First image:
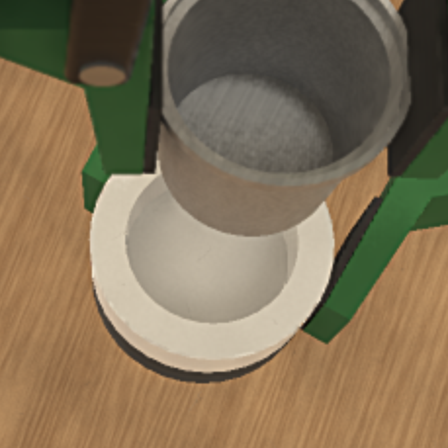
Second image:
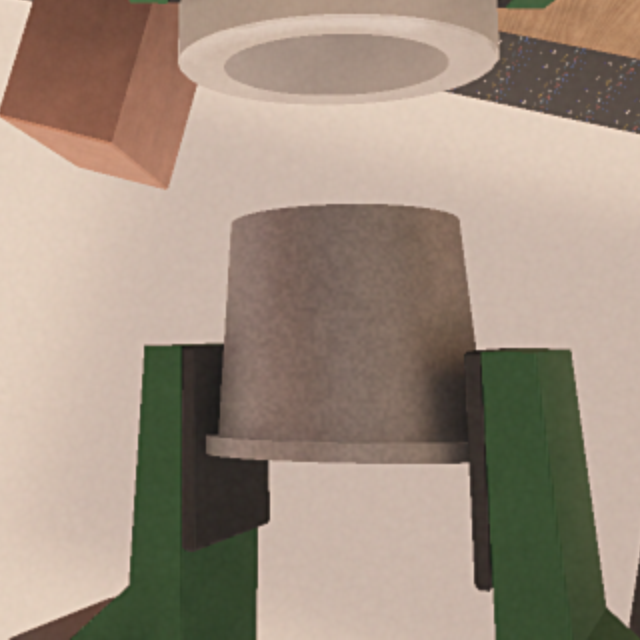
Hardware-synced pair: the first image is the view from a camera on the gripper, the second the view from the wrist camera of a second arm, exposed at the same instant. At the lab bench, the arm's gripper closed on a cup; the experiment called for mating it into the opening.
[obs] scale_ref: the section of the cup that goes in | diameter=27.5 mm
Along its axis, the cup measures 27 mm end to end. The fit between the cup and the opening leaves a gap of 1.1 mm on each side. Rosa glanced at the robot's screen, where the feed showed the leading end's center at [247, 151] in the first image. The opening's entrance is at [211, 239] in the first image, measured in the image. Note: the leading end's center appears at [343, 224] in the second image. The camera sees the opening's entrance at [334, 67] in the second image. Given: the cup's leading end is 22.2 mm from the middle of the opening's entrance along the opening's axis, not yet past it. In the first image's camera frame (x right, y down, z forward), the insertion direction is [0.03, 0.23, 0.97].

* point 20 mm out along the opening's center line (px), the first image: [223, 199]

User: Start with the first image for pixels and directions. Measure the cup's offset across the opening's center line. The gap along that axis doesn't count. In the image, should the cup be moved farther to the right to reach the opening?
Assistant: No

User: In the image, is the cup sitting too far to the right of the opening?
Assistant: Yes

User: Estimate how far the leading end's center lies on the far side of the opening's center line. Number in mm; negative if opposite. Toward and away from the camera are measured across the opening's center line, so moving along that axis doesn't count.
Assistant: 8
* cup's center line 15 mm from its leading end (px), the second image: [347, 348]

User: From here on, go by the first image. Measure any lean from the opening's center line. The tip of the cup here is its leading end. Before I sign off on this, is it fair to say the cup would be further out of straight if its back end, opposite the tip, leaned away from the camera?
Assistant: Yes

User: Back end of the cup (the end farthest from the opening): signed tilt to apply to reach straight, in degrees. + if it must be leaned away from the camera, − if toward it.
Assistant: -2°
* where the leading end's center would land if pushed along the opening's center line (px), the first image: [231, 202]
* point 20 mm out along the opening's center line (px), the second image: [336, 215]
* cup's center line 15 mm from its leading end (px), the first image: [265, 106]

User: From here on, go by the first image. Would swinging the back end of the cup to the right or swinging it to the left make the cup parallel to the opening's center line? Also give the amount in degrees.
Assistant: left, 1 degree
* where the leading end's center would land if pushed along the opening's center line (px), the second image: [340, 51]
